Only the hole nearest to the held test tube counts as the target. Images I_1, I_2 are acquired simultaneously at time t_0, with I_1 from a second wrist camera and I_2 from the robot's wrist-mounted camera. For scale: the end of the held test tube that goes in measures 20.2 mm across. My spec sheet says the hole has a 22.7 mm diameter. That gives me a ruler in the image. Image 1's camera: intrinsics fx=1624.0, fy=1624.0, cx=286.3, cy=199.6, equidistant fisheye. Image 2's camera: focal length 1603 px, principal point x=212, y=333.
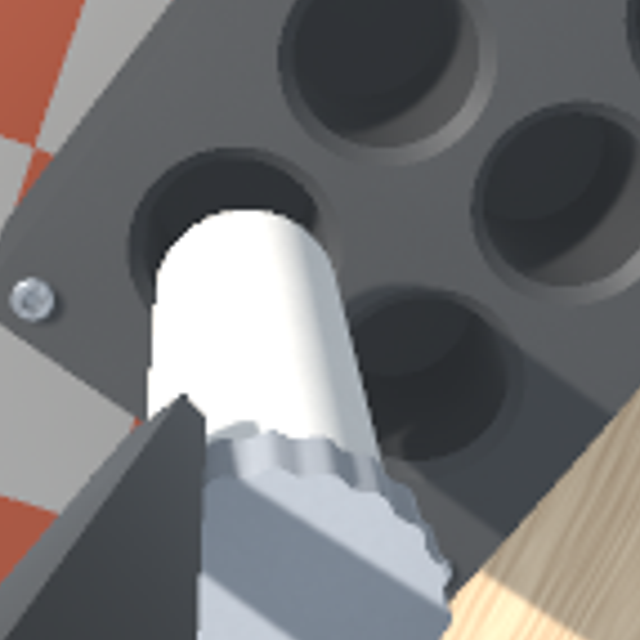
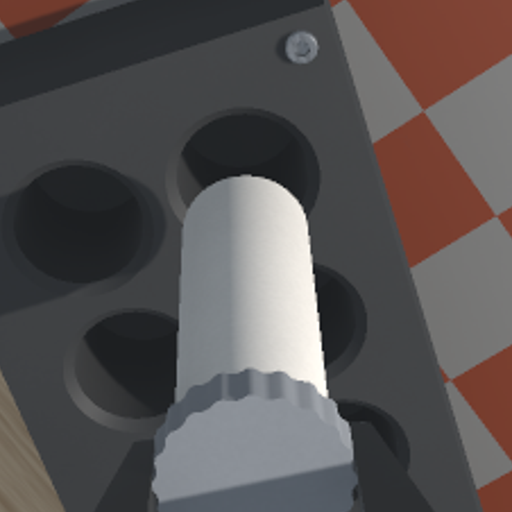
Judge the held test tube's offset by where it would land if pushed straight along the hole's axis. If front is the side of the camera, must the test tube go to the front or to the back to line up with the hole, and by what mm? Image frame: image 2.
To the front, 1.1 mm.

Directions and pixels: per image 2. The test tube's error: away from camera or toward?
Away from the camera.

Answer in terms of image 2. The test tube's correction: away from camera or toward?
Toward the camera.
